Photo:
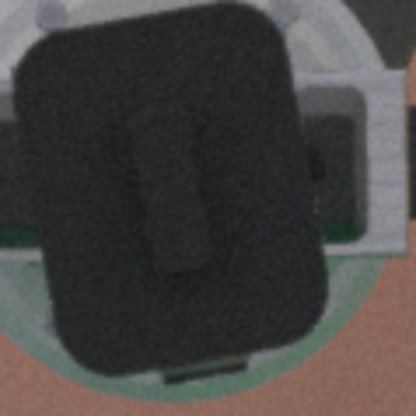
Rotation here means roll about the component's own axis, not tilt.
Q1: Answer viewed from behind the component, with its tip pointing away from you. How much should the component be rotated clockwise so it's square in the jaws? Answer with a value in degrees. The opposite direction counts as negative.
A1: -9
